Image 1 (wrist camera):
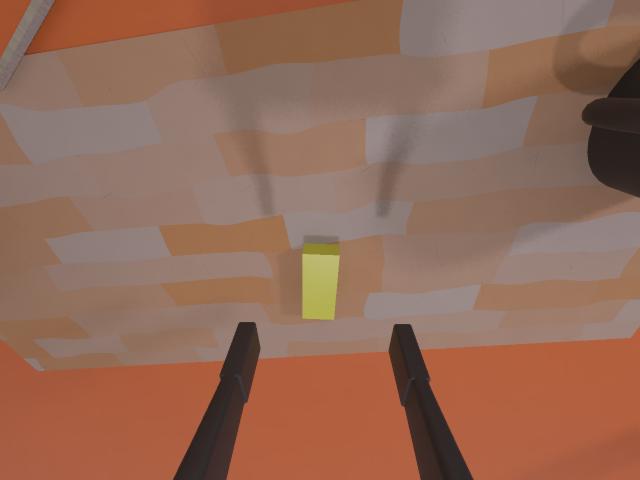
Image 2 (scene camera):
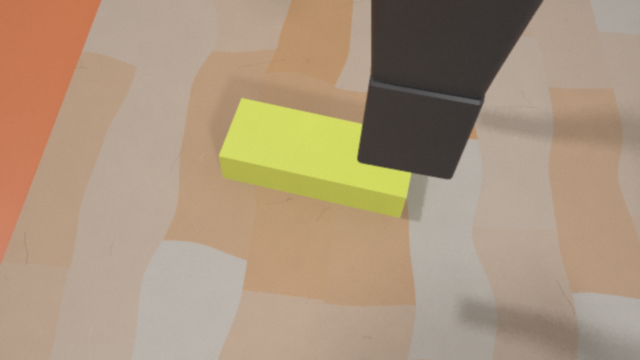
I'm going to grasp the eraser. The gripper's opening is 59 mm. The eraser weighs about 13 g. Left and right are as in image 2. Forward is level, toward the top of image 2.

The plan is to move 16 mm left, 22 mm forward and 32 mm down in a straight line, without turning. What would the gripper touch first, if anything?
Nothing
